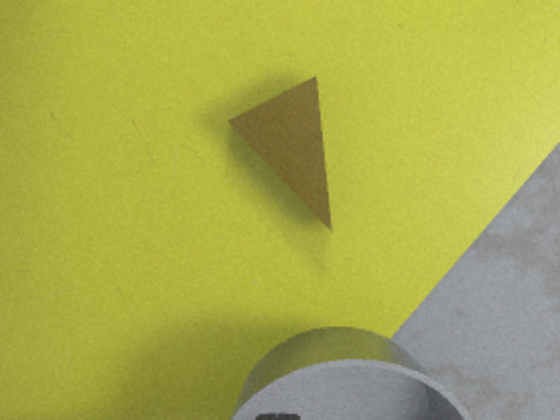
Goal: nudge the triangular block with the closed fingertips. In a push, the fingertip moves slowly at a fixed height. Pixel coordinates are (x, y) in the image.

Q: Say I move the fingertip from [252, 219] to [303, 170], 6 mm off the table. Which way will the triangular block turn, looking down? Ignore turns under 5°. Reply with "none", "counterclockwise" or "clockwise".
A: counterclockwise
